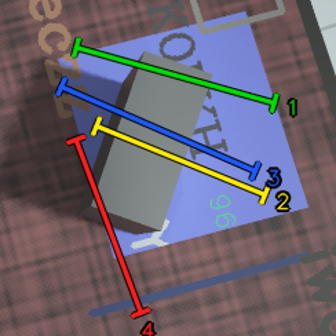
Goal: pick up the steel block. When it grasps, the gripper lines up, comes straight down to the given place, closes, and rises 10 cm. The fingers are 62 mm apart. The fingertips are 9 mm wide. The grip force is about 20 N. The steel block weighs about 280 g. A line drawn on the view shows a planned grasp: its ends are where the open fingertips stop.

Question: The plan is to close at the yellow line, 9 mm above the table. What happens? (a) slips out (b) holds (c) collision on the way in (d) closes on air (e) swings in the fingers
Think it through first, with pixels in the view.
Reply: Open fingertips: (96, 126) and (264, 194)
Way in: clear.
The fingers overlap it by 22 mm from their tips.
Width at the pads: 21 mm
Once gripped, the pads press on it head-on.
Weight: about 280 g
Center of mass: (139, 149), 4 mm horizontally from the middle of where it's gripped
The pads can hold that.
Answer: b
